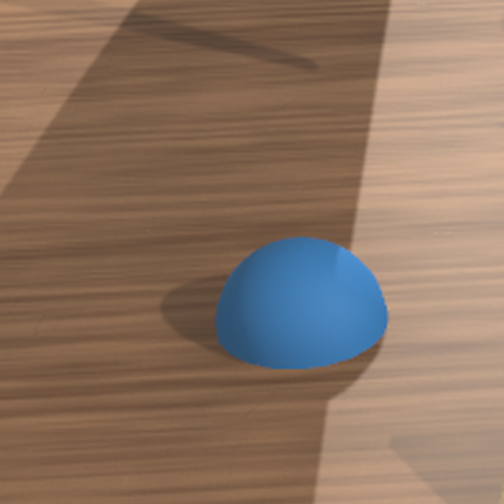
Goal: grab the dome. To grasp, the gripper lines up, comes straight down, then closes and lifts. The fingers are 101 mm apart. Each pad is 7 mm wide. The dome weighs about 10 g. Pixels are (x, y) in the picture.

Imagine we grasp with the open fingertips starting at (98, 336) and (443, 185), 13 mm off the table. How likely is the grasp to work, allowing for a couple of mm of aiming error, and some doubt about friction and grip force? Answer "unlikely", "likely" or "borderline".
unlikely
